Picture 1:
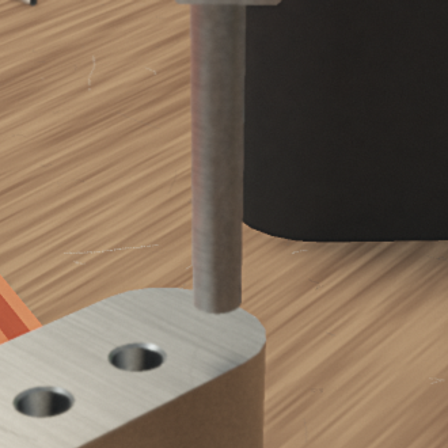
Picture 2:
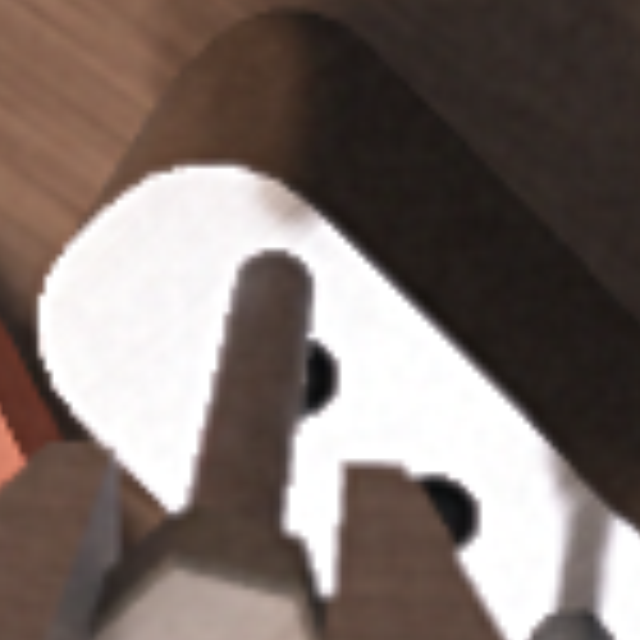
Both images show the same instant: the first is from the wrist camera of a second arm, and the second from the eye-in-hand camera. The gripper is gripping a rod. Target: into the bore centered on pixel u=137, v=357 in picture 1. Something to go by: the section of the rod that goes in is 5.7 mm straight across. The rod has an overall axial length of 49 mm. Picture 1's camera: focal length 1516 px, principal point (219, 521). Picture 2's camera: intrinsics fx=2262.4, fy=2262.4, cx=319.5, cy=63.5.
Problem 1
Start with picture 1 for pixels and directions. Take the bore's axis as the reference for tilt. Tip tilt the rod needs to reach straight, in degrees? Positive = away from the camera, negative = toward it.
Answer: -4°

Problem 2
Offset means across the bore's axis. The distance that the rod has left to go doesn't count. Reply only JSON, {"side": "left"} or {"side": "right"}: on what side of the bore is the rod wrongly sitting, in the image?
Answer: {"side": "right"}

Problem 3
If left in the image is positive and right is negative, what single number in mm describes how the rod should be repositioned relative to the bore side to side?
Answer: +9.5 mm
